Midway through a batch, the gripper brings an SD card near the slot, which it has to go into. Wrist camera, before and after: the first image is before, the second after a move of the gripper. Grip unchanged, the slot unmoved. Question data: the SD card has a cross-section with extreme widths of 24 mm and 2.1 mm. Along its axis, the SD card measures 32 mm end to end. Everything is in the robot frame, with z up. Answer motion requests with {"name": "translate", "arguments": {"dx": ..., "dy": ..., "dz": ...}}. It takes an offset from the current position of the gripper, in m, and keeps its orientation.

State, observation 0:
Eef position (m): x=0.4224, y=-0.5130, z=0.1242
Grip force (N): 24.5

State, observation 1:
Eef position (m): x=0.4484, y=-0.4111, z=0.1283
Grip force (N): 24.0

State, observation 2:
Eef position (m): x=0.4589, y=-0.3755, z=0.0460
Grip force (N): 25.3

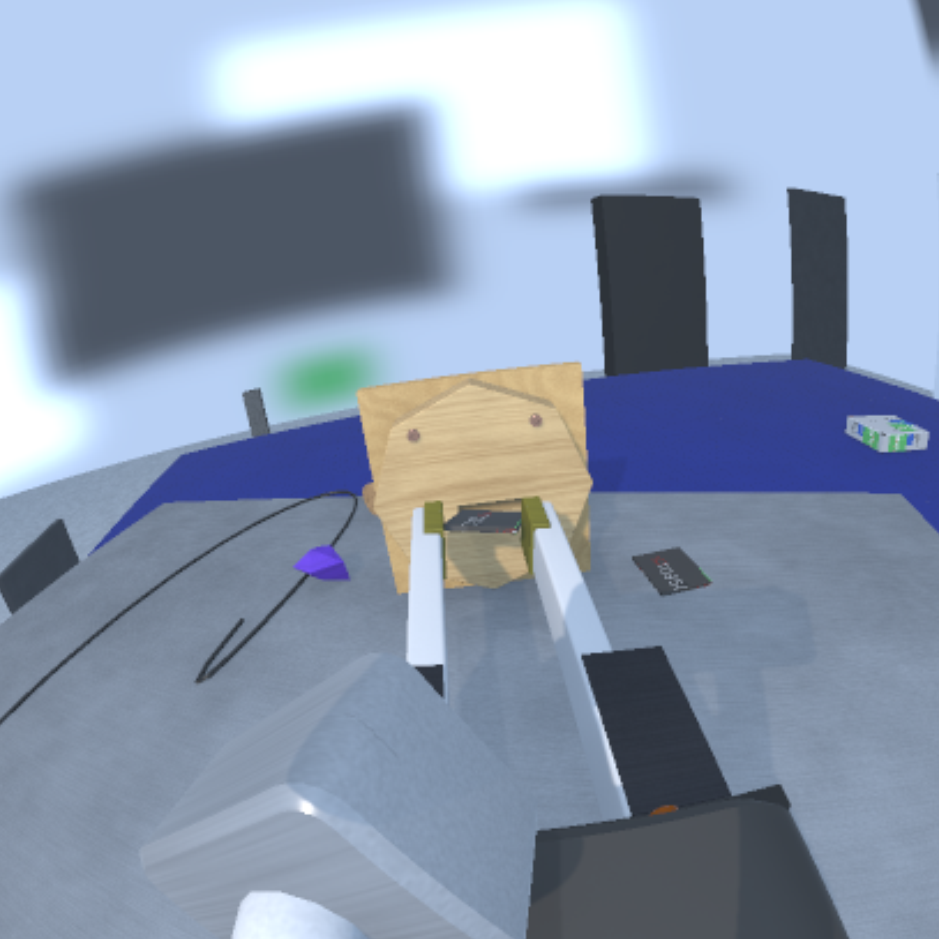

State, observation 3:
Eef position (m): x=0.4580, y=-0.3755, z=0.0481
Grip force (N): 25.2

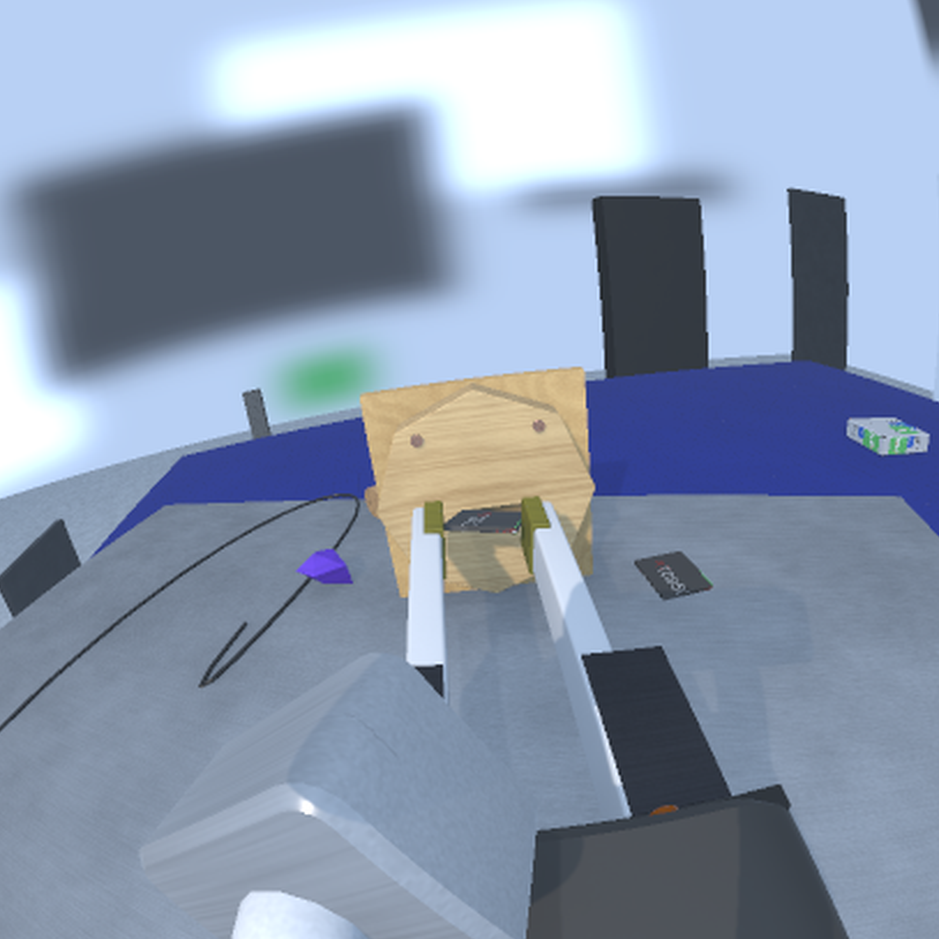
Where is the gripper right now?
x=0.4580, y=-0.3755, z=0.0481
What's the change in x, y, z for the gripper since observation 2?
x=-0.0009, y=0.0000, z=0.0021
